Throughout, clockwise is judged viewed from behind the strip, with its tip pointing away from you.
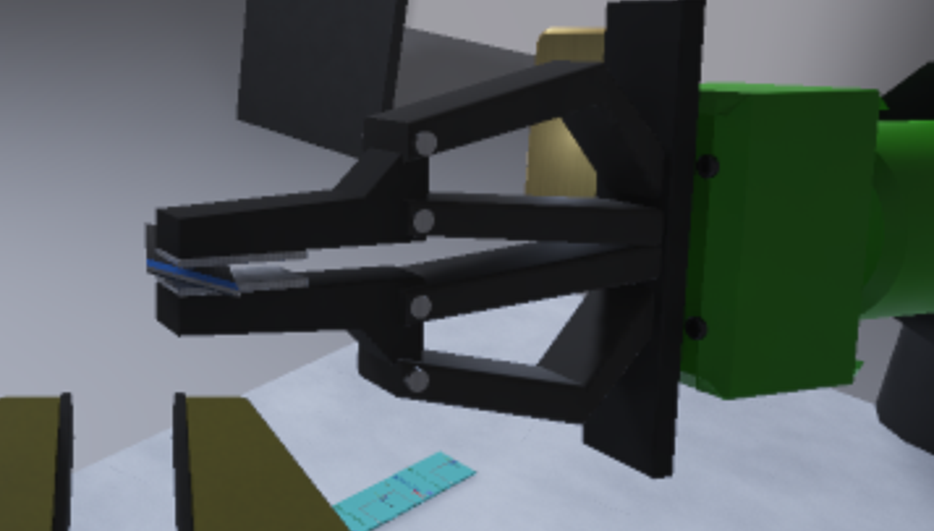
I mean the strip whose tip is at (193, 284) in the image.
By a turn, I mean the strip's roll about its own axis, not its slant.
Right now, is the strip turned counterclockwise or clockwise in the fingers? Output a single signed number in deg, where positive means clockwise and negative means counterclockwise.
-16
